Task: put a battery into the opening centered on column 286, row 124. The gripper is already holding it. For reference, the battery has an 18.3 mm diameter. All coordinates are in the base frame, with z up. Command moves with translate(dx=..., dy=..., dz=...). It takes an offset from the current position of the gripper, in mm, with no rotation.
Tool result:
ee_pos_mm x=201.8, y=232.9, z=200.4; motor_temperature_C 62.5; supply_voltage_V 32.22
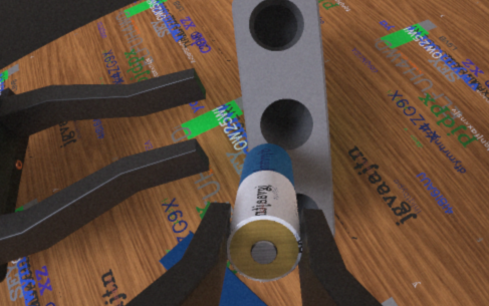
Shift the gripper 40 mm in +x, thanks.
translate(dx=40.0, dy=0.0, dz=0.0)
